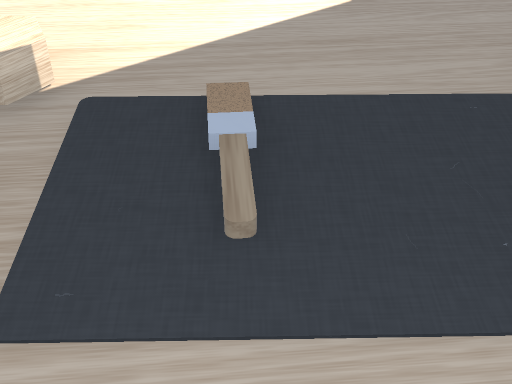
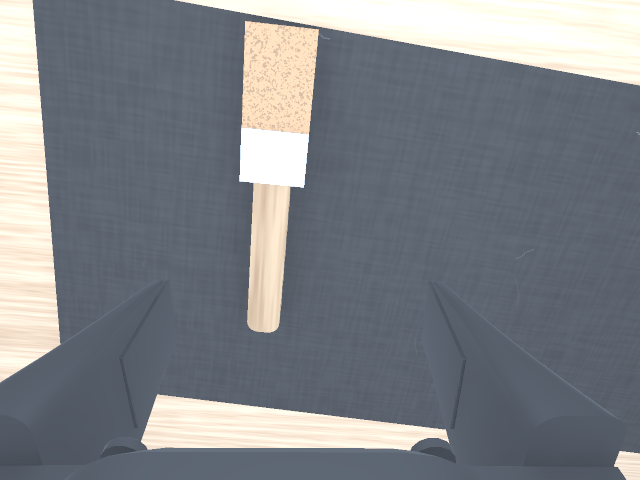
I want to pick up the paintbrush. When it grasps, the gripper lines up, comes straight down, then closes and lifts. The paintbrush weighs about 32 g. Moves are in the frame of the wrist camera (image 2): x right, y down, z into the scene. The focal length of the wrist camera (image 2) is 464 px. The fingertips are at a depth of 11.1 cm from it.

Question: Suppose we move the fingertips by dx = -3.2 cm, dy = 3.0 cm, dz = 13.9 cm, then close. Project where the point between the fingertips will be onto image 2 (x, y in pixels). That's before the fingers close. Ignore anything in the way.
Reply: (251, 327)

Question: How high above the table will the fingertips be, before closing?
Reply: 2.3 cm

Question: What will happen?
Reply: The fingers miss it, and close on air.

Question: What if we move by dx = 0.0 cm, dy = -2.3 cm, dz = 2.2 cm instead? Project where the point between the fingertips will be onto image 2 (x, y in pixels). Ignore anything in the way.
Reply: (302, 219)

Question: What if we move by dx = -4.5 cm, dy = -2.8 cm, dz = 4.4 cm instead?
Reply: (169, 207)
